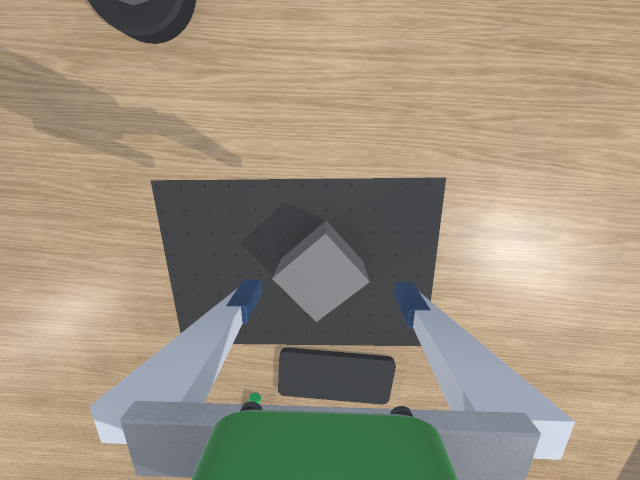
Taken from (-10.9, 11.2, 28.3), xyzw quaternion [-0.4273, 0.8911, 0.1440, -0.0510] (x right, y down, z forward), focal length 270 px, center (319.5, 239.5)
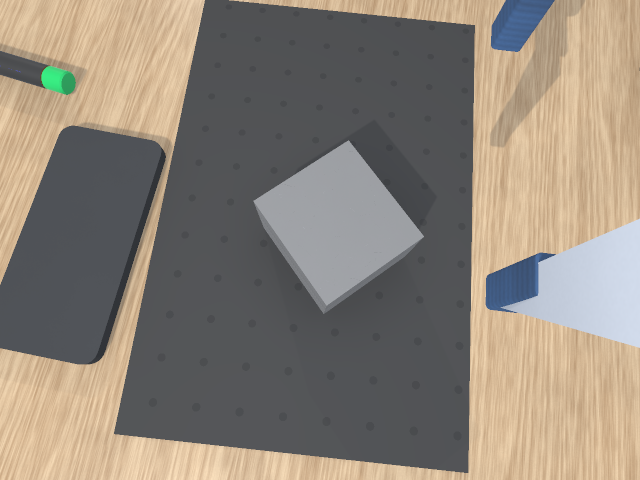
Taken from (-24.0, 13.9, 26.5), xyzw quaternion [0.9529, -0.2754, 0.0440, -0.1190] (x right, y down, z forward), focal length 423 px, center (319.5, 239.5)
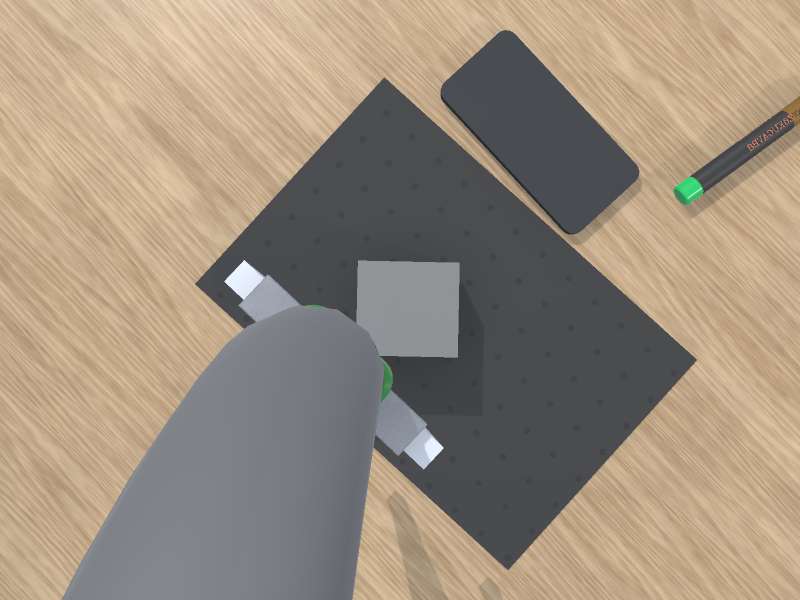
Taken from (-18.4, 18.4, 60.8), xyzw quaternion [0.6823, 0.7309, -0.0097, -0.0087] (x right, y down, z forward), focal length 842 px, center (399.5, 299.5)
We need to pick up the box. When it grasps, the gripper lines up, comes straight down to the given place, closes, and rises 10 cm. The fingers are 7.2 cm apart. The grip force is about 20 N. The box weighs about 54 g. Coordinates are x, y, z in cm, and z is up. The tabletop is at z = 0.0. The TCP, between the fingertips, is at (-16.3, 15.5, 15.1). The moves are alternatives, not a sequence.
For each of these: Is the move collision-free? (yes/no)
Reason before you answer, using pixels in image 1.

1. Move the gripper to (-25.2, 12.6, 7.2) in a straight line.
Path of the gripper's tip: (327, 288) to (418, 299)
Height above the table: 15.1 cm to 7.2 cm
Nothing is in the way.
Answer: yes

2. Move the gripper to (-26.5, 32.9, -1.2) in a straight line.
Path of the gripper's tip: (327, 288) to (274, 357)
Height above the table: 15.1 cm to -1.2 cm
After 22.8 cm, a finger hits the phone at (306, 353).
Answer: no

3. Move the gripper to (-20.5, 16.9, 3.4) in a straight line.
Path of the gripper's tip: (327, 288) to (343, 270)
Height above the table: 15.1 cm to 3.4 cm
After 10.8 cm, a finger hits the box at (294, 275).
Answer: no

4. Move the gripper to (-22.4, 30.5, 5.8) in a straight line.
Path of the gripper's tip: (327, 288) to (252, 368)
Height above the table: 15.1 cm to 5.8 cm
Nothing is in the way.
Answer: yes

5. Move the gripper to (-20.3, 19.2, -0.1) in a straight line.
Path of the gripper's tip: (327, 288) to (325, 268)
Height above the table: 15.1 cm to -0.1 cm
After 10.6 cm, a finger hits the box at (278, 275).
Answer: no
